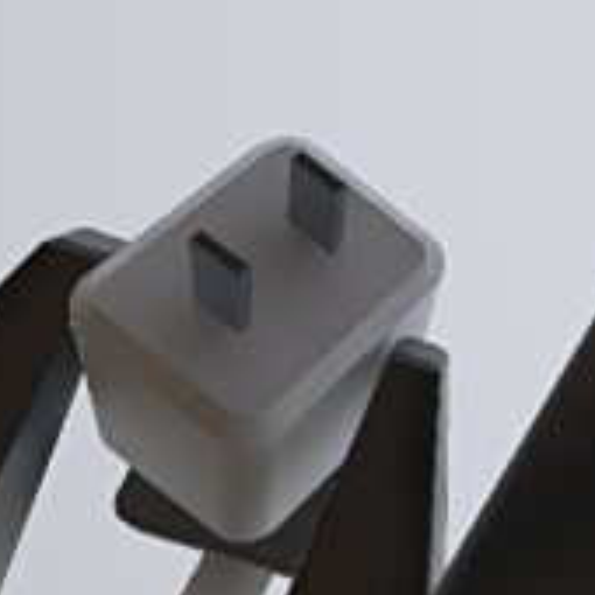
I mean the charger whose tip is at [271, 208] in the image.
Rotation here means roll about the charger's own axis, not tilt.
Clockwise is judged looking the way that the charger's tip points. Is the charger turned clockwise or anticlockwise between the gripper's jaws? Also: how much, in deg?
anticlockwise, 21 degrees
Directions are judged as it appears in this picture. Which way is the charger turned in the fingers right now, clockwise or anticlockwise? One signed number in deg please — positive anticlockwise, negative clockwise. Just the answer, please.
-21
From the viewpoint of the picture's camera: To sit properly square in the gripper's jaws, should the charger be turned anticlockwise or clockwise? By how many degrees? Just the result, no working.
anticlockwise, 21 degrees
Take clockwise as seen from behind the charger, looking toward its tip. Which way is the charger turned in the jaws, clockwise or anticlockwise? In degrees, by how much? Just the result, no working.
anticlockwise, 21 degrees
